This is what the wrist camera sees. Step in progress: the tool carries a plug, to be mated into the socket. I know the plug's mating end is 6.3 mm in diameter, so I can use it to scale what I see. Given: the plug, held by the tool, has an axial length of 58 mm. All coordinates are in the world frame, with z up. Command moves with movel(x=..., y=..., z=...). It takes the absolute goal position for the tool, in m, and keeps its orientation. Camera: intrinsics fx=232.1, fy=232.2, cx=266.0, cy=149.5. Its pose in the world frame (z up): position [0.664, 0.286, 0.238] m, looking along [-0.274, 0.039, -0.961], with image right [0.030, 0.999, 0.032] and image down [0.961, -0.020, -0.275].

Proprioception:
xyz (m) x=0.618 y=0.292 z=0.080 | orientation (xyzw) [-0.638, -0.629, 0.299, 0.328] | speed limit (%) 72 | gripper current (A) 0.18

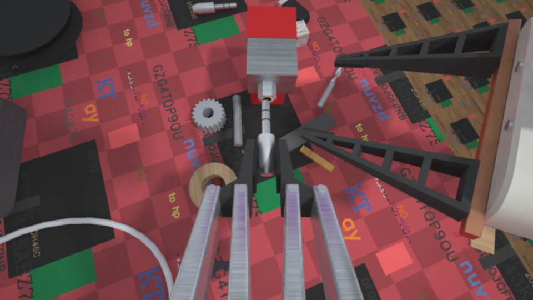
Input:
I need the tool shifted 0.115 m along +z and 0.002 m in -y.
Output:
movel(x=0.618, y=0.290, z=0.195)
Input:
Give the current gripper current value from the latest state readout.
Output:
0.18 A
